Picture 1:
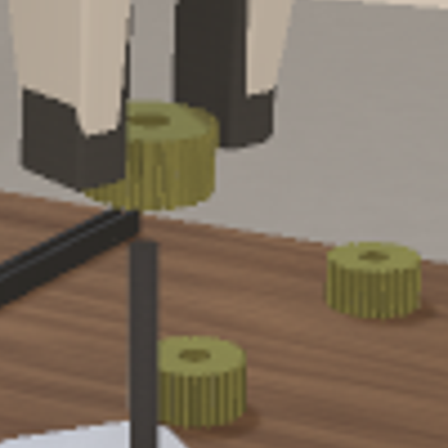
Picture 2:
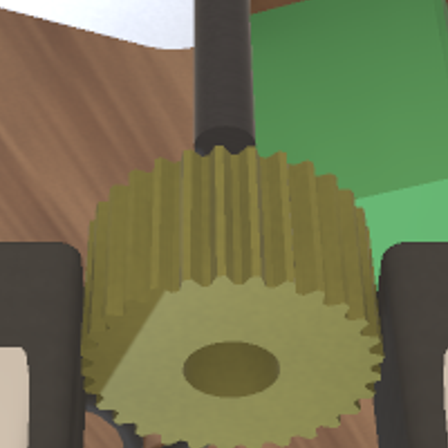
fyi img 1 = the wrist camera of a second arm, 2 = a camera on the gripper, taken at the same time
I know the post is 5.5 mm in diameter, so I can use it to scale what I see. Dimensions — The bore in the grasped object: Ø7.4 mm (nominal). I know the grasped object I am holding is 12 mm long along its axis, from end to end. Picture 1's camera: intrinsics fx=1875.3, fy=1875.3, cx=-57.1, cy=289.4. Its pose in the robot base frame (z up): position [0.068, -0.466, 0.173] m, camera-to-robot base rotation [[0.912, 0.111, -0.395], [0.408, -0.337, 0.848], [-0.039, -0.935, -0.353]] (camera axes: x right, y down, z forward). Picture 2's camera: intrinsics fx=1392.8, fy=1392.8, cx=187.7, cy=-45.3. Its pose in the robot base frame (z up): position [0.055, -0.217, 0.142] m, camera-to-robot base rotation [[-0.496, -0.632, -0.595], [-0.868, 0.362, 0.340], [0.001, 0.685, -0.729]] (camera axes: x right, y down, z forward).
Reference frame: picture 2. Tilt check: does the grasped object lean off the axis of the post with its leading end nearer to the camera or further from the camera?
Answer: further
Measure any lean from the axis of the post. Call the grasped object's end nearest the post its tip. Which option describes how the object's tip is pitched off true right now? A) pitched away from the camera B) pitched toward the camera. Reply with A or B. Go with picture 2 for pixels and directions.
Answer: A
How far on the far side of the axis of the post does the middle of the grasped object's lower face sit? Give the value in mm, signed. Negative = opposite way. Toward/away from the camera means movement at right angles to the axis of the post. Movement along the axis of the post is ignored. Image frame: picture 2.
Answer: -1
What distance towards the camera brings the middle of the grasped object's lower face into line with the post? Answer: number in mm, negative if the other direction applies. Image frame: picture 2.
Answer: -1
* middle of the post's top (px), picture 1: (143, 244)
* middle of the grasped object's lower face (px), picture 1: (146, 188)
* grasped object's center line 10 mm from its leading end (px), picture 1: (148, 132)
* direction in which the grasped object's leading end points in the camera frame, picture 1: [0.00, 0.92, 0.39]
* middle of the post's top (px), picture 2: (225, 145)
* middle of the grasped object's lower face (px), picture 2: (228, 240)
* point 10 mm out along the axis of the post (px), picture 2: (227, 240)
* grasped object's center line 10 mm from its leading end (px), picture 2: (230, 345)
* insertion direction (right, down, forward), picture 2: [0.00, -0.68, 0.73]
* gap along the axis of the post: 10 mm
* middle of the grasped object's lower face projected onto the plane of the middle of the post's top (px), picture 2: (225, 140)
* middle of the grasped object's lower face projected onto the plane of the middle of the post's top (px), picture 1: (146, 245)
